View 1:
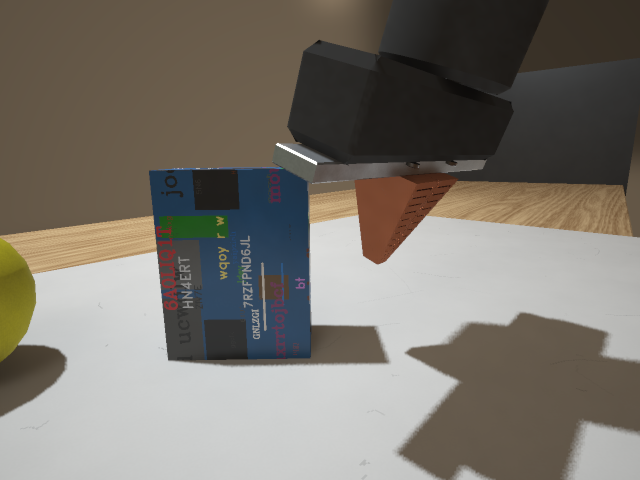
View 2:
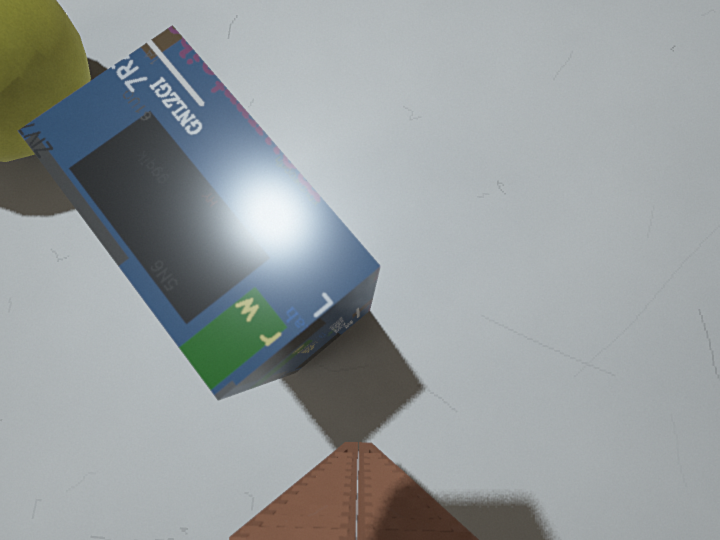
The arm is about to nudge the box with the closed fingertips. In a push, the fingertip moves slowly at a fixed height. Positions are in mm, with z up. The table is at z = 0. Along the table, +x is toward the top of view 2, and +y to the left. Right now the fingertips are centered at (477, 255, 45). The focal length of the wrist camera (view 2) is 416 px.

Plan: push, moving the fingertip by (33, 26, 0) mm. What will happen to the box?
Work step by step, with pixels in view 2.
The push goes from (358, 456) to (262, 329).
In view 2, it goes mostly up.
The center of mass is at (252, 250).
The push's line passes left of the center of mass.
Pushing up, left of the center of mass, turns it clockwise.
Answer: It slides, and turns clockwise by about 15° (seen from above).

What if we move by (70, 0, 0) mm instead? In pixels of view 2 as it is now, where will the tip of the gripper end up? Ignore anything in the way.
(358, 197)

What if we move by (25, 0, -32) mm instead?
(358, 355)
